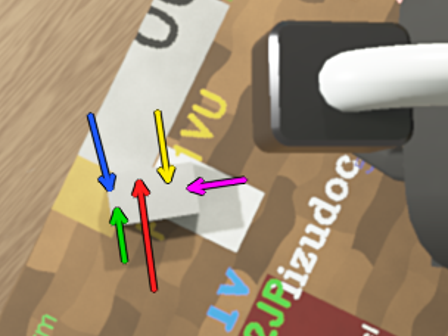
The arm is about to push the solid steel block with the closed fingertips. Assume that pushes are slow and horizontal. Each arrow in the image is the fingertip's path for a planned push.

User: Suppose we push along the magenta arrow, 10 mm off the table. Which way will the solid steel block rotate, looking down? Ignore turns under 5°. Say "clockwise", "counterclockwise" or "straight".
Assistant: straight
